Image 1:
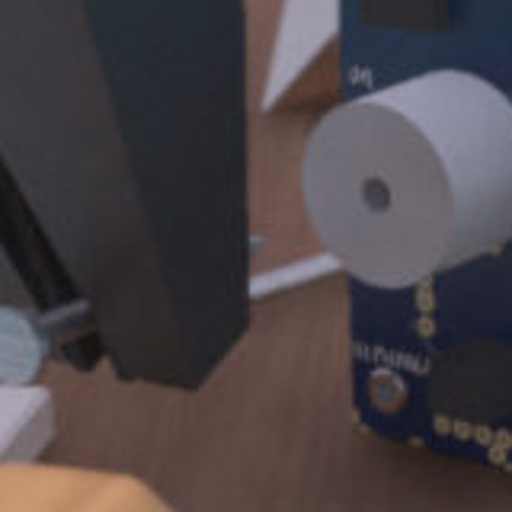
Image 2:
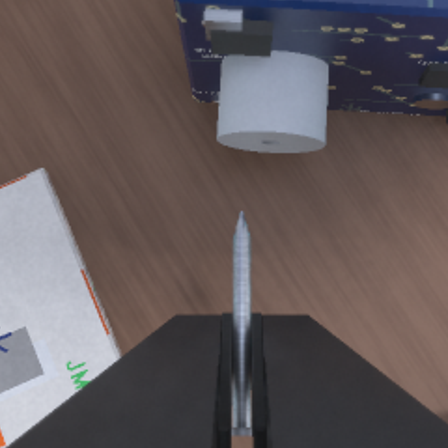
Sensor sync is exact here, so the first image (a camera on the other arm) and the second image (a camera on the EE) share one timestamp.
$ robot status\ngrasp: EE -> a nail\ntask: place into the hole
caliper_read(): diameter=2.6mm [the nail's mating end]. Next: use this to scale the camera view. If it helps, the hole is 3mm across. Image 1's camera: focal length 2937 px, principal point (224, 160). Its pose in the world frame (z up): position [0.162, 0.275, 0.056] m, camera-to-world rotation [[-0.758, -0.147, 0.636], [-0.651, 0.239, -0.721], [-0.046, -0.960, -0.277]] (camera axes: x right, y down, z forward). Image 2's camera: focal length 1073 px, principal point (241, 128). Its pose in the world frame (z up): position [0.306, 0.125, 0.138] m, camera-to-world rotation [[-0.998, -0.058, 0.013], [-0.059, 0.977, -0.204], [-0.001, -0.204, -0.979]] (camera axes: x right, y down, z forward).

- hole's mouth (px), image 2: (270, 142)
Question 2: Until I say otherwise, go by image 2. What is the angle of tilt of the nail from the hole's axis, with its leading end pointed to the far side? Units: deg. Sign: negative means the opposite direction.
1
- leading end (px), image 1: (265, 240)
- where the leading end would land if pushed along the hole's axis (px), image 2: (245, 143)
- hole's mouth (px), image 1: (376, 195)
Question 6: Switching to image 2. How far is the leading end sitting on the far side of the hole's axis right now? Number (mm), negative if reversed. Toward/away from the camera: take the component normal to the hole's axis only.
1.8
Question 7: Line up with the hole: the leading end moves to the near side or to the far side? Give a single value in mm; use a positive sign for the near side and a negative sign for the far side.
1.8
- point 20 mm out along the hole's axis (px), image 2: (263, 282)
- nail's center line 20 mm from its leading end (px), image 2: (241, 353)
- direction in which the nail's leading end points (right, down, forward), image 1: [0.61, -0.23, 0.76]
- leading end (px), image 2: (241, 210)
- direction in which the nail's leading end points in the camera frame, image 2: [0.00, -0.97, 0.23]
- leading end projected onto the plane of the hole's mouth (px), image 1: (342, 209)
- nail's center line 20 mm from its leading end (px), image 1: (106, 306)
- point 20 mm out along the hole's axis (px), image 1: (216, 259)
